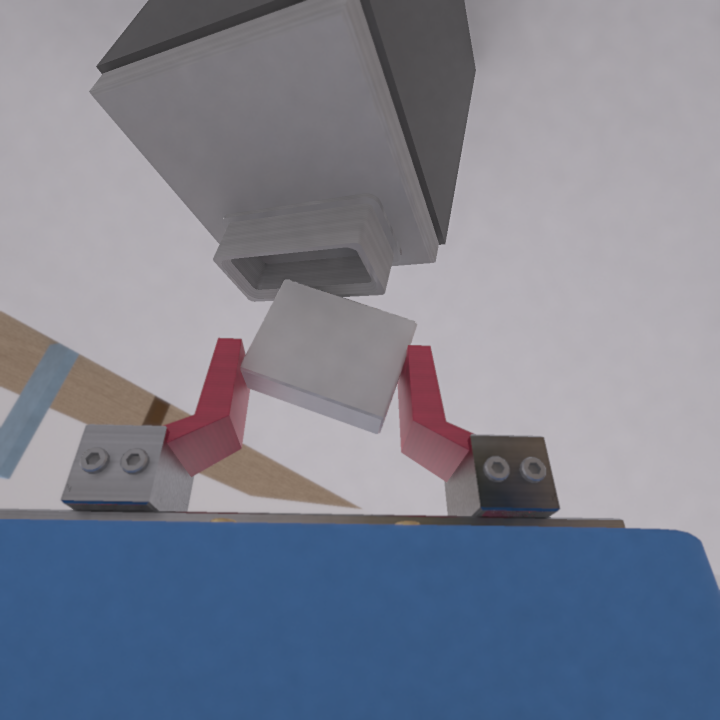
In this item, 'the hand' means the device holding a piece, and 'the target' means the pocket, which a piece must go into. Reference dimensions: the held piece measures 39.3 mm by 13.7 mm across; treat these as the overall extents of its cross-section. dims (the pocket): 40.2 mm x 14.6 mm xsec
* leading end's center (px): (349, 311)
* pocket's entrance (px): (297, 276)
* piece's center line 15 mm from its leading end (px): (331, 355)
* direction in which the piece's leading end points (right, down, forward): [0.33, -0.84, 0.42]
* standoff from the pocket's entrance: 3.7 mm
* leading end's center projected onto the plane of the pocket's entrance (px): (352, 301)
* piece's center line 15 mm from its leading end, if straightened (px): (337, 356)
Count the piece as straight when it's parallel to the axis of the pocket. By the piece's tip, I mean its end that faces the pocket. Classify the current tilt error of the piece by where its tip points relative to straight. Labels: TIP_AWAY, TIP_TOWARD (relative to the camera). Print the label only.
TIP_TOWARD
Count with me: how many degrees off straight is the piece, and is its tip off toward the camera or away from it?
3 degrees, toward the camera.
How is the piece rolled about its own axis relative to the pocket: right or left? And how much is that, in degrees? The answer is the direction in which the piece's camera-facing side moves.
25° right
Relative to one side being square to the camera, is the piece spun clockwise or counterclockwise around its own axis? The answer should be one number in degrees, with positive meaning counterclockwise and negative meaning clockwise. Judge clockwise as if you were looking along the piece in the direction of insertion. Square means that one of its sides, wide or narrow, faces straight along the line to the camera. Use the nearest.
+10
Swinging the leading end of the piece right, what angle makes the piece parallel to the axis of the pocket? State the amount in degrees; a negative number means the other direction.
-7
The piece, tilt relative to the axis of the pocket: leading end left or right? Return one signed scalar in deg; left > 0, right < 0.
-7
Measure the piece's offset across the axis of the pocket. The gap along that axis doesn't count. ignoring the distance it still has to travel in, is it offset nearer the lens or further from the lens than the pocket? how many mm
further from the lens, 3.4 mm
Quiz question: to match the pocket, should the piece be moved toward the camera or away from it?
Toward it
